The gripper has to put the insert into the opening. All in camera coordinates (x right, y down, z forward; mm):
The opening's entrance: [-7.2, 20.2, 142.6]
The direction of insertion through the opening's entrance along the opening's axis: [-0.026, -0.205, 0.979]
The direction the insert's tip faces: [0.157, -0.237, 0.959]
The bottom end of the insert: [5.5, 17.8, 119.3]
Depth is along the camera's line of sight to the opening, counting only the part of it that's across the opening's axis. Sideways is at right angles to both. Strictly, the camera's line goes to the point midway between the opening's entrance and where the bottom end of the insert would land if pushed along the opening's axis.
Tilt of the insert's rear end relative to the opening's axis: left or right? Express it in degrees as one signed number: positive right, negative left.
-11

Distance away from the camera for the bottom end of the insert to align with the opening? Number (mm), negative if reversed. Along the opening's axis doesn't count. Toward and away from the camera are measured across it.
+7

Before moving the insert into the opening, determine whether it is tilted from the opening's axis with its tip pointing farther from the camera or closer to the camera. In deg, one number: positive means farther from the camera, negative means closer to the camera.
-2

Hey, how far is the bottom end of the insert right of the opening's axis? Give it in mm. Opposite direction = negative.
+12
